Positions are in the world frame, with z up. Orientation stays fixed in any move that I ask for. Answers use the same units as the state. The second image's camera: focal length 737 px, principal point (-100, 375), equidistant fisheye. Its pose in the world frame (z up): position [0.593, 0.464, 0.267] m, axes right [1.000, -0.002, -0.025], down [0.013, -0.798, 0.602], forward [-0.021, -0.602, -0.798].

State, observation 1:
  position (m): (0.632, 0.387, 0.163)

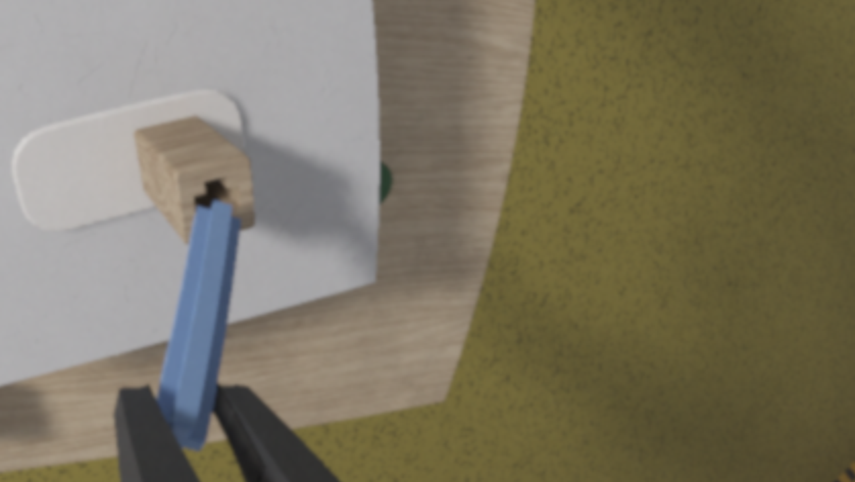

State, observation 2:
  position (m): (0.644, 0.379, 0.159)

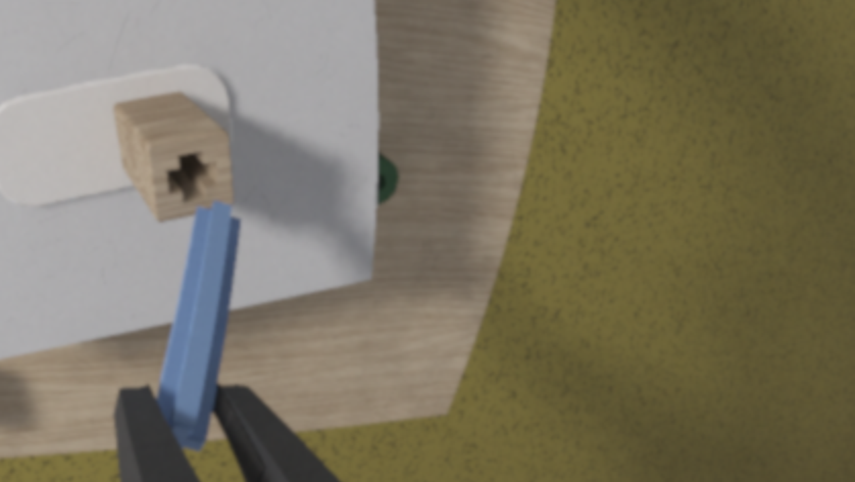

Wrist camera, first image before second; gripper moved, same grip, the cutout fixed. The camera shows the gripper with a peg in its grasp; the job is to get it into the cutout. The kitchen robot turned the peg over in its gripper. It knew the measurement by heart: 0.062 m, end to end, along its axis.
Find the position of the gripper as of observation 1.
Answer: (0.632, 0.387, 0.163)
